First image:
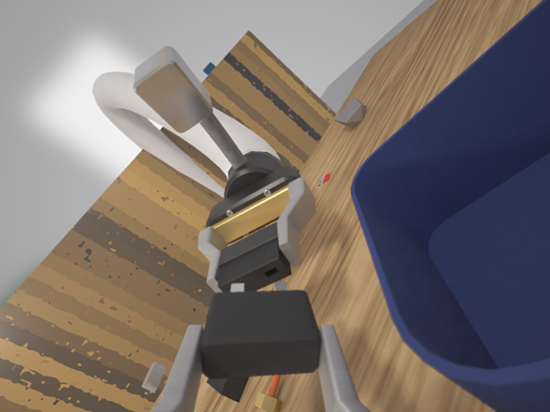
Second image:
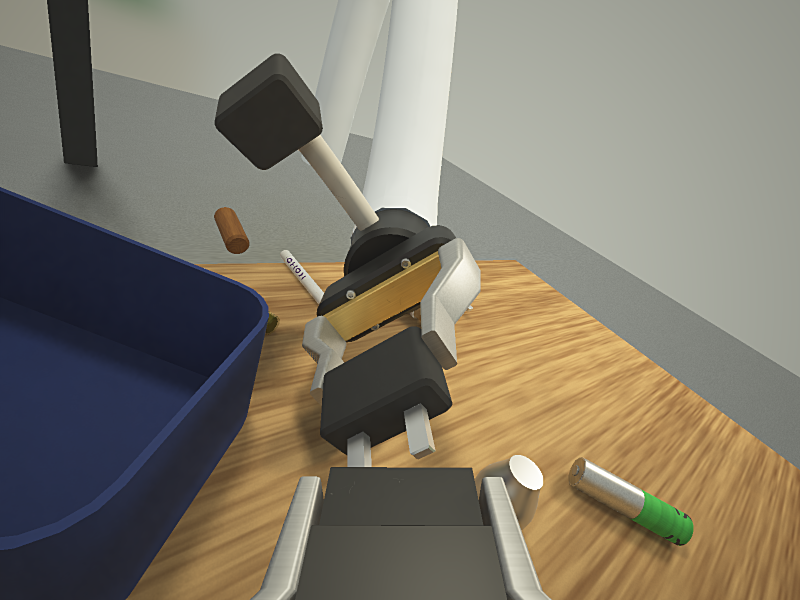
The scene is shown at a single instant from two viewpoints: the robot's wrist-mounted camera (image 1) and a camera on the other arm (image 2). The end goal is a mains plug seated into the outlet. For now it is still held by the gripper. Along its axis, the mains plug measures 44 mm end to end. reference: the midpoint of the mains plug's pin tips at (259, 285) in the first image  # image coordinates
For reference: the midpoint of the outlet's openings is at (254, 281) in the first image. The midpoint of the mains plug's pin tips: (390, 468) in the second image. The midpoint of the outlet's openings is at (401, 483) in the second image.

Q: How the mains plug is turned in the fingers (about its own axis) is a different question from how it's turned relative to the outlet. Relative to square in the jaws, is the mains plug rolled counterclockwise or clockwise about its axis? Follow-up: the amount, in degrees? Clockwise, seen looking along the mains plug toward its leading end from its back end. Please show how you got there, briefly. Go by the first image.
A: Across its leading end, its midline runs from (231, 286) to (286, 285)
Square in the fingers, that would run from (231, 286) to (286, 285)
So it's rolled about 0°
Answer: 0°
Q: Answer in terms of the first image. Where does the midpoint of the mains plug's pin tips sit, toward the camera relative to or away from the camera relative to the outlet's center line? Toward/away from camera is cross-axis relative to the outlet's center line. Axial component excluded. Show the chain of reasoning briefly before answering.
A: The first image: leading end at (259, 285), outlet at (254, 281)
The second image: leading end at (390, 468), outlet at (401, 483)
Let g be the gap along the axis, d the offset away from the first image's camera, and s the offset to the right in the first image
s ≈ 2.6 mm
In the first image it looks 2.3 mm out along the axis: 0.7 g + 0.72 d - 0.01 s = 2.3
In the second image it looks 3.9 mm out along the axis: 0.81 g - 0.5 d - 0.32 s = 3.9
Solving: g = 4.9 mm, d = -1.5 mm
Answer: Toward
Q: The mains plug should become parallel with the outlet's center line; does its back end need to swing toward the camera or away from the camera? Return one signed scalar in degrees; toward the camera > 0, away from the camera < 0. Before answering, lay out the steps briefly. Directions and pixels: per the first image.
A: If it were straight, the mains plug would be seen about 45° from end-on
It's seen about 35° from end-on
Its back end leans 45 - 35 = 10° toward the camera, so its leading end points away from the camera
Answer: -10
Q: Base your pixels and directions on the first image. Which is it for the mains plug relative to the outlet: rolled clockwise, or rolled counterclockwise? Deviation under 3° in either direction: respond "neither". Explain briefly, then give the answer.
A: Across its leading end, its midline runs from (231, 286) to (286, 285)
Matched to the outlet, that would run from (236, 298) to (282, 272)
So it's rolled about 32° clockwise
Answer: Clockwise
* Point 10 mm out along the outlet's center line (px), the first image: (253, 295)
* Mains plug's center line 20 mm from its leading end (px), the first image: (260, 312)
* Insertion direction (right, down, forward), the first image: [-0.05, -0.47, 0.88]
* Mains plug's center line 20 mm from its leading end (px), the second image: (385, 412)
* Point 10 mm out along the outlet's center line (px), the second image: (401, 454)
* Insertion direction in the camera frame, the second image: [0.00, 0.46, -0.89]
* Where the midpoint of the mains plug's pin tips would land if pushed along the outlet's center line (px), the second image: (390, 483)
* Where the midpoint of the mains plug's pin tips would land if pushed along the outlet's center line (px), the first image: (259, 279)
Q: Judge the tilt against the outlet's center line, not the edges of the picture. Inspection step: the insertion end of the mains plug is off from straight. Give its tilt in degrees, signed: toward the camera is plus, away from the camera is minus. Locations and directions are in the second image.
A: -8°
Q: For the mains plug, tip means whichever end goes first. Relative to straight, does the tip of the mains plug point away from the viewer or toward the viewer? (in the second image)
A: away
